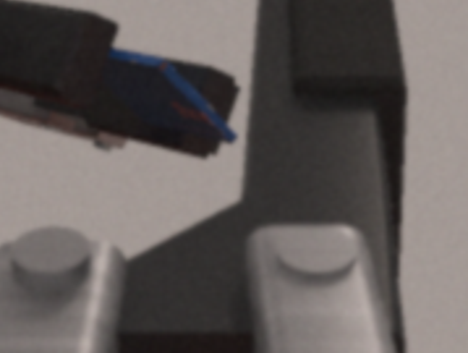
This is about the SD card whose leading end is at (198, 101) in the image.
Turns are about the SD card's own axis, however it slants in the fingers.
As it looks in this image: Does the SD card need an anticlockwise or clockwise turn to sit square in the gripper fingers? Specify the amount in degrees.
Anticlockwise, 19 degrees
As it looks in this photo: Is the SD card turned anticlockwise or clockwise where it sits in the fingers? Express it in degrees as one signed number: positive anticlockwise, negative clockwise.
-19
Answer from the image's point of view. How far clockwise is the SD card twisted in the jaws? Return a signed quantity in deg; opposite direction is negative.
+19
